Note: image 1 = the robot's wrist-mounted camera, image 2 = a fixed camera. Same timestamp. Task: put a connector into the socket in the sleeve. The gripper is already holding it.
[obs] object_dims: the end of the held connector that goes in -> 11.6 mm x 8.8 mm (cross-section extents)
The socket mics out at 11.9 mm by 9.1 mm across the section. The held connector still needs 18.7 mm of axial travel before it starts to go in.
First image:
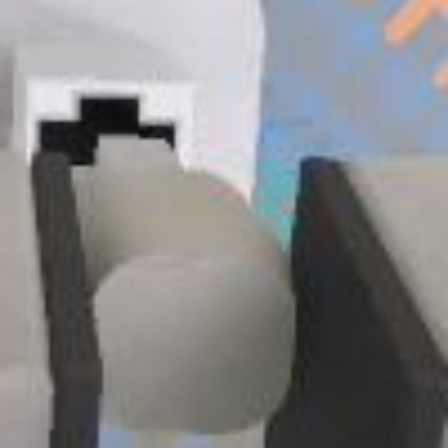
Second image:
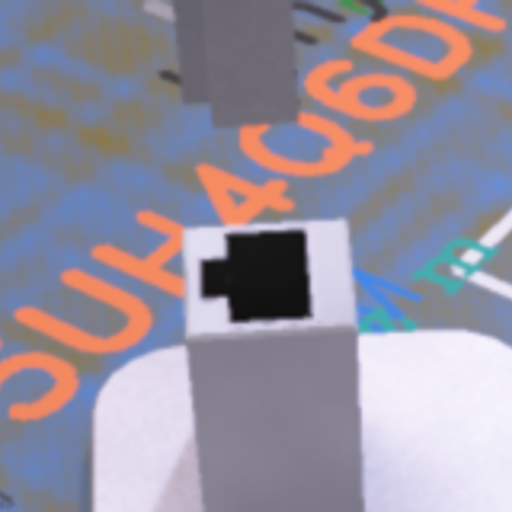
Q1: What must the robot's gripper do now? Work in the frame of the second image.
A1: It's lined up and straight, so push it straight in.
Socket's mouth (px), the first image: (105, 160)
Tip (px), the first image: (126, 207)
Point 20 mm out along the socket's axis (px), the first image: (129, 212)
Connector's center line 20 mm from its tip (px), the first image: (158, 276)
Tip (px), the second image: (253, 83)
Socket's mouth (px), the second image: (268, 275)
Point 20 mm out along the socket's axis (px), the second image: (253, 68)
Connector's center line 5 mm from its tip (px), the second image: (249, 27)
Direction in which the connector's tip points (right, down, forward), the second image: [0.02, 0.65, 0.76]
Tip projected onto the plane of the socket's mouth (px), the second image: (266, 276)
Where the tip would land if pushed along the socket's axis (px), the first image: (104, 159)
